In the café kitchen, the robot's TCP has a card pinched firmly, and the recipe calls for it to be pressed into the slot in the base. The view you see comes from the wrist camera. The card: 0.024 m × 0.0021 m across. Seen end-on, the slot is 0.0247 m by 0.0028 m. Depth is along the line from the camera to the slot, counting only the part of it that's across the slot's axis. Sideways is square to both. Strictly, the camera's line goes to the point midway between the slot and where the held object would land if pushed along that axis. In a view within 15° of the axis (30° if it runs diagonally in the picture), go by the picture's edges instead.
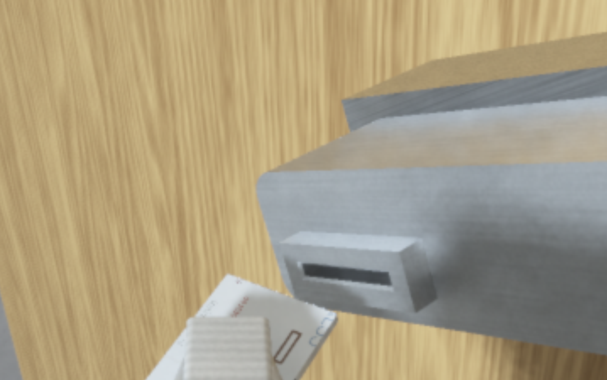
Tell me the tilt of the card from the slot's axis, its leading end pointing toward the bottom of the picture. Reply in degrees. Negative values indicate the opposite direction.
-21
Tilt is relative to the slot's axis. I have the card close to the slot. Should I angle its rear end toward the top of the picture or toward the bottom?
Top
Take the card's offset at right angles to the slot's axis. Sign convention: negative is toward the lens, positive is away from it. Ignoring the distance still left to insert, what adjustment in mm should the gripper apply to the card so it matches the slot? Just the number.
-2
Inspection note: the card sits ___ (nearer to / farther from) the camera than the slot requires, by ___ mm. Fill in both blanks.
Farther from, 2 mm
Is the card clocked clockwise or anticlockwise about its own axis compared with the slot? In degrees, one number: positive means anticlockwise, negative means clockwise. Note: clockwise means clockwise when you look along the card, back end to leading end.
-25
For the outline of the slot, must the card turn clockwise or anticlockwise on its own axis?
Anticlockwise
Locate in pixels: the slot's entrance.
(342, 275)
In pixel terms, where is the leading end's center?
(281, 296)
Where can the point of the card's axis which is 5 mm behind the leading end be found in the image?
(268, 315)
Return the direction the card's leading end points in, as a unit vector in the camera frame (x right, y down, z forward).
[0.53, -0.67, 0.51]
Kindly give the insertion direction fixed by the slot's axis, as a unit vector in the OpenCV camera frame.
[0.76, -0.39, 0.52]
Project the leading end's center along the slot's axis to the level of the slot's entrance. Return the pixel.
(331, 267)
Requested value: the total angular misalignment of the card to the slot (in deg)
21°
